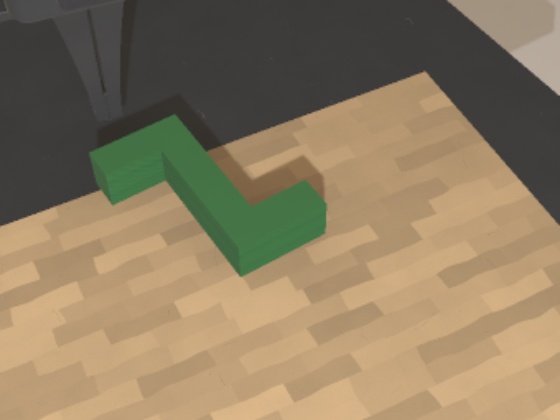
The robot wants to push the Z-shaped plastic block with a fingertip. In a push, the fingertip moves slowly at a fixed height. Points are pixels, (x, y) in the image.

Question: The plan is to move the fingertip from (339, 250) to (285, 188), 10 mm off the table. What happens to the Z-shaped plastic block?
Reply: It slides, and turns counterclockwise by about 20° (seen from above).
